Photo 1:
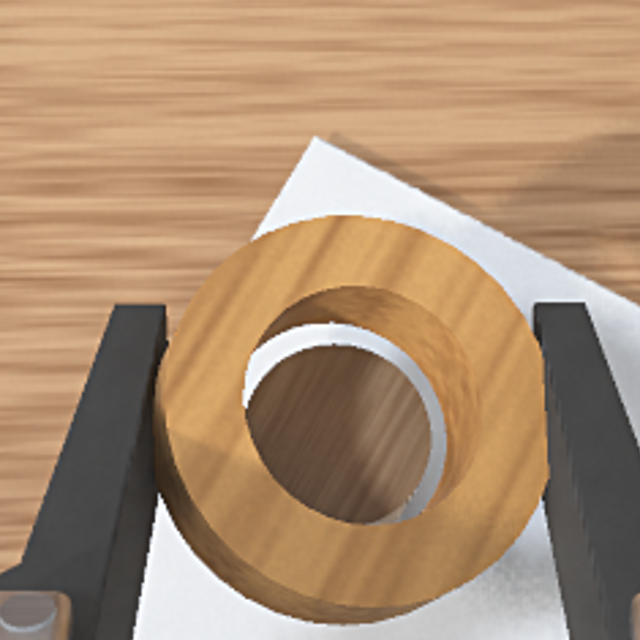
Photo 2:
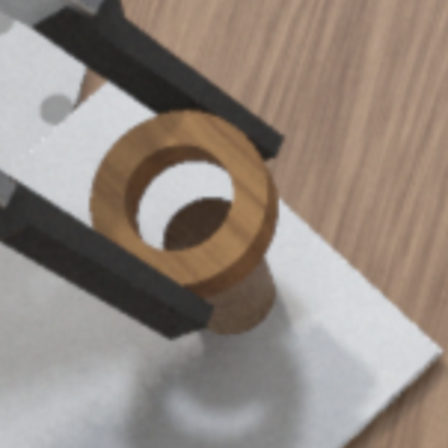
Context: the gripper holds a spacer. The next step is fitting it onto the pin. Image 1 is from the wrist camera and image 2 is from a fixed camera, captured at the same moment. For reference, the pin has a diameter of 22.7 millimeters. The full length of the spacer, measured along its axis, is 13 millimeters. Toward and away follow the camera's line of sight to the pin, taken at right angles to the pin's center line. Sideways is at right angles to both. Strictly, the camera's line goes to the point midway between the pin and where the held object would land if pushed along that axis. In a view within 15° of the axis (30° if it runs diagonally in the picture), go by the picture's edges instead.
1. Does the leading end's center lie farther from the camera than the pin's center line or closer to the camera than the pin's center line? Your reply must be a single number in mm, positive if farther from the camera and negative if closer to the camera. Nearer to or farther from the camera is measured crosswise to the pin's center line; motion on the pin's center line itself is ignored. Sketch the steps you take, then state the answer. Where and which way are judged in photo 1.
Photo 1: leading end at (336, 433), pin at (337, 433)
Photo 2: leading end at (191, 214), pin at (208, 239)
Let g be the gap along the axis, d the offset away from photo 1's camera, and s the offset to the right in photo 1
s ≈ -0.2 mm
In photo 1 it looks 0.0 mm out along the axis: 0.29 g + 0.96 d = 0.0
In photo 2 it looks 7.1 mm out along the axis: 0.44 g - 0.77 d - 0.46 s = 7.1
Solving: g = 10.4 mm, d = -3.1 mm
So: -3.1
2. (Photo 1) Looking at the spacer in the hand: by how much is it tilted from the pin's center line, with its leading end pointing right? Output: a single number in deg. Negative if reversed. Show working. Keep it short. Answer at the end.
Leading end at (336, 433)
10 mm back along its center line: (357, 410)
If it were straight, that would be at (345, 407)
The difference has a component of 12.8 px right
At about 9.36 px/mm, that's 12.8 / 9.36 = 1.4 mm
Its back end leans asin(1.4 / 10) = 8° that way, so its leading end points left
So: -8
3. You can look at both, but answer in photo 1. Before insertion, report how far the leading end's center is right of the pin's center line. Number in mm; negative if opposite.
-0.2
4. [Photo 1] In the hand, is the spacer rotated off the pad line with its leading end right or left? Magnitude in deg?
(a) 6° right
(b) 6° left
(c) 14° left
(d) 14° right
c
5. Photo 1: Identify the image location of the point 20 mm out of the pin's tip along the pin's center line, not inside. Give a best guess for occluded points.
(355, 382)
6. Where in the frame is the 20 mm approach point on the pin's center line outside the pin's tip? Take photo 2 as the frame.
(194, 204)
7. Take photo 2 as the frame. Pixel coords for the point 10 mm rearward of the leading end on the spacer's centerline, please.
(181, 201)
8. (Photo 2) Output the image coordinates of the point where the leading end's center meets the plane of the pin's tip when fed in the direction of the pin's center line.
(199, 232)
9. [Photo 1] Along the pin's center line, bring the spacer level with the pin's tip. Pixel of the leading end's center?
(327, 457)
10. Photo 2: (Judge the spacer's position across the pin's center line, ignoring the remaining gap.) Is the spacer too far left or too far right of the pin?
left
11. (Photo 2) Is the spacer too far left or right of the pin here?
left
